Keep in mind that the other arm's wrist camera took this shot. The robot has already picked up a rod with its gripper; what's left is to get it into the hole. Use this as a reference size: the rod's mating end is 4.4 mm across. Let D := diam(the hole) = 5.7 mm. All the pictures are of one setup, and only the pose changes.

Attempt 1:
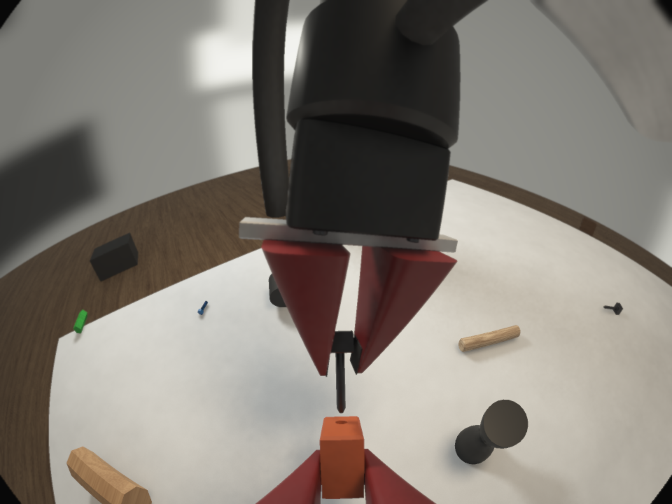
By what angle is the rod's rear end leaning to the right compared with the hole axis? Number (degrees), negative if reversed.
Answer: 0.0
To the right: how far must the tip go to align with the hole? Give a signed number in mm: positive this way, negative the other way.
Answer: 0
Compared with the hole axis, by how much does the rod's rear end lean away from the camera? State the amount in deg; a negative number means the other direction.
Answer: 0.0
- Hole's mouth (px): (341, 422)
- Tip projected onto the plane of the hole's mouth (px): (341, 422)

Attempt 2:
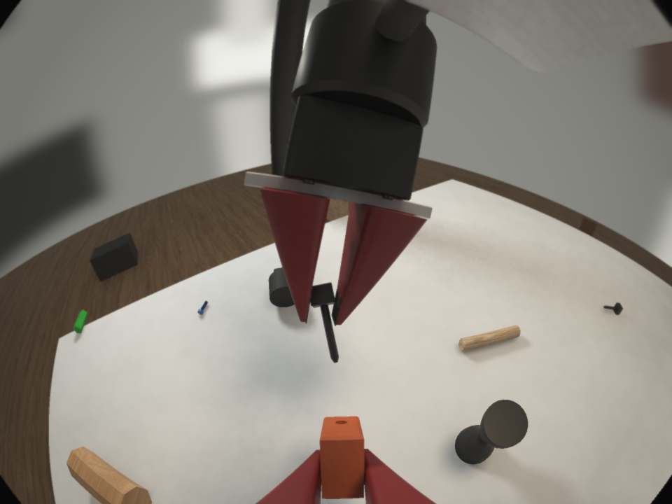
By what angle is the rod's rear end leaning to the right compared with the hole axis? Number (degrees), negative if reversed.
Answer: -10.4
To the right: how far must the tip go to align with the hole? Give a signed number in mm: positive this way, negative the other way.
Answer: 2
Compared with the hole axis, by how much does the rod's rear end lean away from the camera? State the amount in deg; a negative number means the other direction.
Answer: -1.9
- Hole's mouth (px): (341, 422)
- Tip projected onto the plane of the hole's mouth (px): (337, 416)
